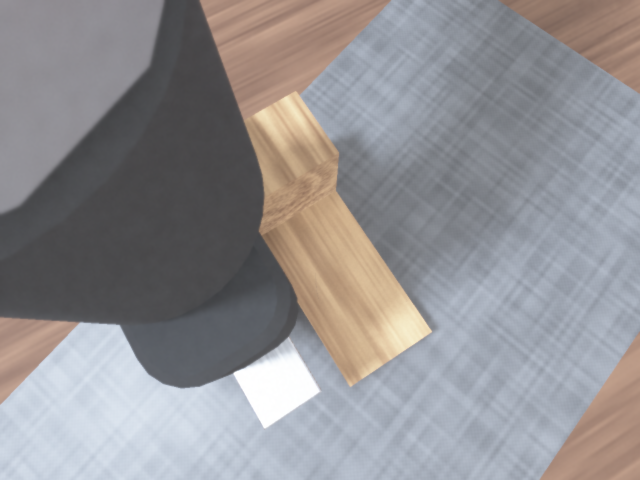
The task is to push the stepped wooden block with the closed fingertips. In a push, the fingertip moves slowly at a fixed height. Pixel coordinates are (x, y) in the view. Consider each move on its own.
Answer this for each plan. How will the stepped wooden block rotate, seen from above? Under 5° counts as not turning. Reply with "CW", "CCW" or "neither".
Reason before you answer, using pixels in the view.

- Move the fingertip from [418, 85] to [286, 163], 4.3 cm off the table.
Center of mass: [300, 216]
Looking along the push, its line passes 1.6 cm right of the center of mass.
Pushing on the right turns it counterclockwise.
Answer: CCW

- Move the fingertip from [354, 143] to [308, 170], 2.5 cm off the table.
Center of mass: [300, 216]
Looking along the push, its line passes 1.5 cm right of the center of mass.
Pushing on the right turns it counterclockwise.
Answer: CCW

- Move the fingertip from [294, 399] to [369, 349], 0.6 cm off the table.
Center of mass: [300, 216]
Looking along the push, its line passes 6.7 cm right of the center of mass.
Pushing on the right turns it counterclockwise.
Answer: CCW

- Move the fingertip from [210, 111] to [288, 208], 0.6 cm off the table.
Center of mass: [300, 216]
The line of the push goes through the center of mass.
That leaves almost no lever to turn it.
Answer: neither

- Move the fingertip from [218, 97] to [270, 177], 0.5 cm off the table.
Center of mass: [300, 216]
Looking along the push, its line passes 0.1 cm right of the center of mass.
That leaves almost no lever to turn it.
Answer: neither

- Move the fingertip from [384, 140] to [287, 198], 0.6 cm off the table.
Center of mass: [300, 216]
Looking along the push, its line passes 1.5 cm right of the center of mass.
Pushing on the right turns it counterclockwise.
Answer: CCW

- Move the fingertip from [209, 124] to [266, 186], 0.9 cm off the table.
Center of mass: [300, 216]
Looking along the push, its line passes 0.1 cm right of the center of mass.
That leaves almost no lever to turn it.
Answer: neither

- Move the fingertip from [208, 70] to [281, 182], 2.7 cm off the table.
Center of mass: [300, 216]
The line of the push goes through the center of mass.
That leaves almost no lever to turn it.
Answer: neither
